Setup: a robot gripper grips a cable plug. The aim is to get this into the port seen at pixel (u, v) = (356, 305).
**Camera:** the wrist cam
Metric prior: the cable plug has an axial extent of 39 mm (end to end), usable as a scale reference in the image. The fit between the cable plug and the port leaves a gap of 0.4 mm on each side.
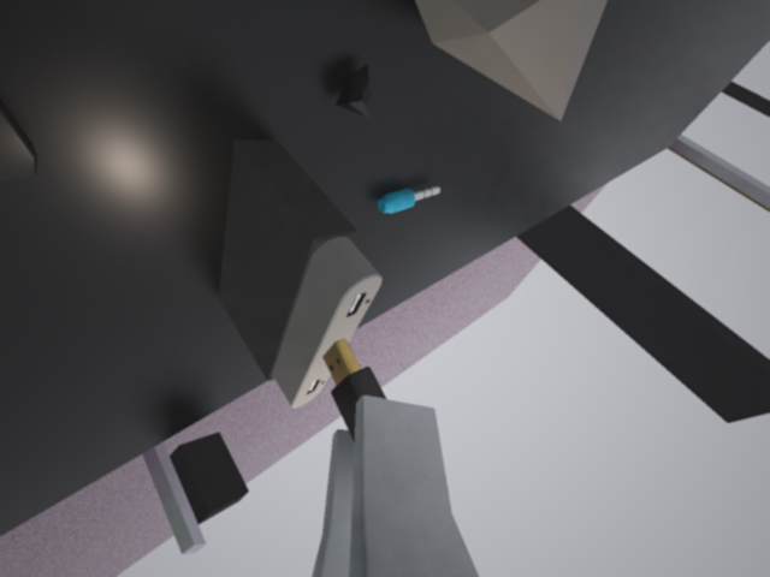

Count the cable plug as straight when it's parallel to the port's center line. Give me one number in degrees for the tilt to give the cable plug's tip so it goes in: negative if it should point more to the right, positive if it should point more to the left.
+8.9°
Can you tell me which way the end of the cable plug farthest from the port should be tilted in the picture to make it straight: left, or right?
Right
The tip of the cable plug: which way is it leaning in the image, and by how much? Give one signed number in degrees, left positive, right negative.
-8.9°
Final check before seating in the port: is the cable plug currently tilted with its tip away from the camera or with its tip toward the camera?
It is tilted with its tip 4.6° toward the camera.
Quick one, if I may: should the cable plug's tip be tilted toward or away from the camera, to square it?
Away
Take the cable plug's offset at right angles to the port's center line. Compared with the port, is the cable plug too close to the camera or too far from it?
Too close
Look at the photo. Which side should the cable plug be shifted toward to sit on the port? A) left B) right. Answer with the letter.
B
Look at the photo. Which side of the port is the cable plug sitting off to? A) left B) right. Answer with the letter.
A
